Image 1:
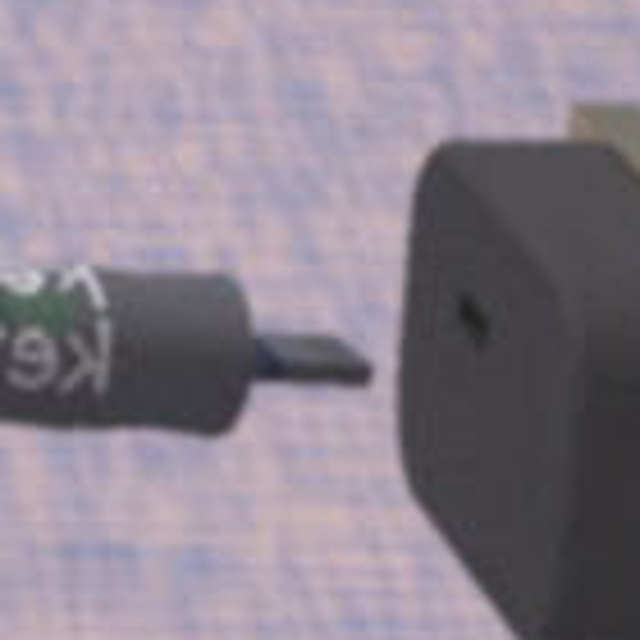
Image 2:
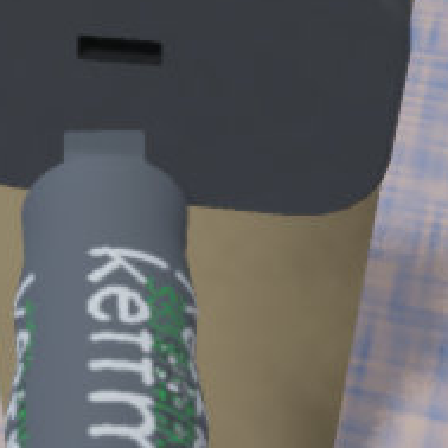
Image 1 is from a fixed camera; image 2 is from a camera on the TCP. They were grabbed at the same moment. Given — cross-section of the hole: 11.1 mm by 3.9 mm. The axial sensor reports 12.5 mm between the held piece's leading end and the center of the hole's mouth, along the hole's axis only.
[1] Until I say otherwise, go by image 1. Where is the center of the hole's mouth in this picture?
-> (472, 322)

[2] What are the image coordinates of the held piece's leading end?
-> (354, 361)

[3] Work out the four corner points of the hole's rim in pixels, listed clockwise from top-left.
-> (460, 287), (488, 321), (485, 357), (457, 322)

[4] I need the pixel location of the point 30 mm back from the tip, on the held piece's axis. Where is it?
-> (91, 348)

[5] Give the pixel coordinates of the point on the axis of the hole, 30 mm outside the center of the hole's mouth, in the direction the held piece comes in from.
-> (193, 325)

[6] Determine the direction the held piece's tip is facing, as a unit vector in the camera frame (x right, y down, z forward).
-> [0.87, 0.06, 0.49]

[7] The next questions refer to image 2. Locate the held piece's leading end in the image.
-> (104, 139)

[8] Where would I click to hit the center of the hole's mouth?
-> (119, 50)

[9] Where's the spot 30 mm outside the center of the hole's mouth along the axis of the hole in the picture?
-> (75, 211)

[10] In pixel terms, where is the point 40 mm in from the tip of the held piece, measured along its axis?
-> (106, 365)

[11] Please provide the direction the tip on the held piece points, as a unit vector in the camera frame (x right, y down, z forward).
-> [-0.02, -0.62, 0.78]

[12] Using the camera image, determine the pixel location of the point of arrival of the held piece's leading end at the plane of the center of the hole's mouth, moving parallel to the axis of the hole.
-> (120, 77)

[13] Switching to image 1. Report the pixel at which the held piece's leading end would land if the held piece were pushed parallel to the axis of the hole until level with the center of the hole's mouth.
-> (469, 360)

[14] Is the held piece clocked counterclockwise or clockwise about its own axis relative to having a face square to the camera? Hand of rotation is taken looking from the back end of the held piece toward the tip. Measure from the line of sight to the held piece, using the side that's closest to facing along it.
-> Clockwise

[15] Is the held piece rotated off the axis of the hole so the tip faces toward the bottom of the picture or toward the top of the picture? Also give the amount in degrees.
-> Down, 3 degrees

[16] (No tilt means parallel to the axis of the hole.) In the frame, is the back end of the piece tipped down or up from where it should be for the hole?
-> up

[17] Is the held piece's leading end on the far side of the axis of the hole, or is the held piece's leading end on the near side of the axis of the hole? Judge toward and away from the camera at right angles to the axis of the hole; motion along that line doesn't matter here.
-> Far side

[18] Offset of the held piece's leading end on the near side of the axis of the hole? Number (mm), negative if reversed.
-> -1.3

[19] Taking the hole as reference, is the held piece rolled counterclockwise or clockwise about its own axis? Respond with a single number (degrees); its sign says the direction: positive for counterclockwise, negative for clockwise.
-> 0

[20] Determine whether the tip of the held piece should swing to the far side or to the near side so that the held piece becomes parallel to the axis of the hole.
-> Near side
